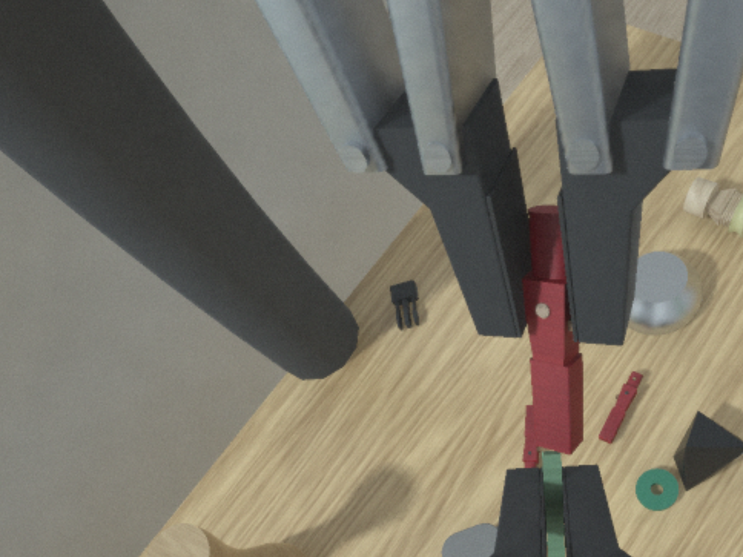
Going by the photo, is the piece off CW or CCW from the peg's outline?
It's off 30° CW.
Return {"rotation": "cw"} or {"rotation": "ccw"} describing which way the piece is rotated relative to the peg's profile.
{"rotation": "cw"}
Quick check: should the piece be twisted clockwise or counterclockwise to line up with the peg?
counterclockwise
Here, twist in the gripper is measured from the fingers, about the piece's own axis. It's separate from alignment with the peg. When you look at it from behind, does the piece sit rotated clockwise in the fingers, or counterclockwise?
clockwise
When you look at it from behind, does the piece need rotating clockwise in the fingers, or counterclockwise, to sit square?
counterclockwise
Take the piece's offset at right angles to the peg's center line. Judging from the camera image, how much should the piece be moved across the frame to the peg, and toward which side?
2.2 mm toward the left
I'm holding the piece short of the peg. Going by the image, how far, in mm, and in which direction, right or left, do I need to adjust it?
2.2 mm, left
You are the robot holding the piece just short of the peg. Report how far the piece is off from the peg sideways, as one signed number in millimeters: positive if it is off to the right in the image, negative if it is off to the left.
+2.2 mm
